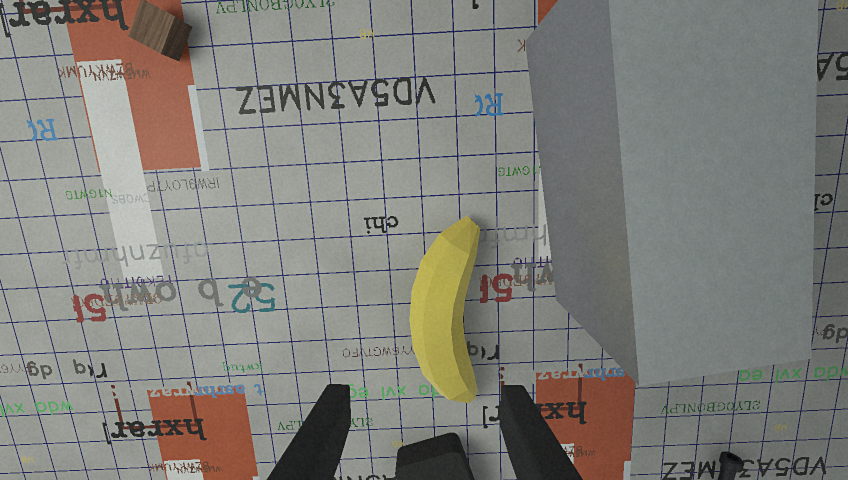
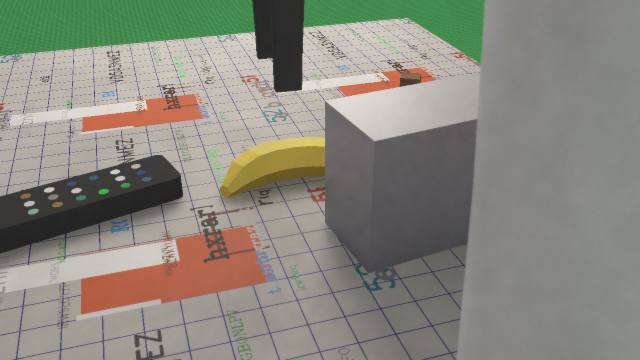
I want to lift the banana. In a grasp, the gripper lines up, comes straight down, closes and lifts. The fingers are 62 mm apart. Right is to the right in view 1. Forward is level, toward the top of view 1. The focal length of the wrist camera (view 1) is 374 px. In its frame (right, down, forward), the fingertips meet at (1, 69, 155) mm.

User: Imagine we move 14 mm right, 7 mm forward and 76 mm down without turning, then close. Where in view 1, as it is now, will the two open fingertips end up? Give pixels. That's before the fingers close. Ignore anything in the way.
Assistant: (396, 316) and (498, 316)

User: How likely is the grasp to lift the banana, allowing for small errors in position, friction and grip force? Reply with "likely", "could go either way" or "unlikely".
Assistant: likely

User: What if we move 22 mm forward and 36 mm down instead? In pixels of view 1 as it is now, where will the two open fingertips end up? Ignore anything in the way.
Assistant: (363, 319) and (487, 319)

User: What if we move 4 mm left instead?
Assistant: (340, 404) and (489, 405)

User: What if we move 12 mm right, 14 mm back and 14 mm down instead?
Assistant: (385, 414) and (520, 414)

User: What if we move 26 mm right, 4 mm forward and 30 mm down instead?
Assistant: (415, 359) and (542, 360)
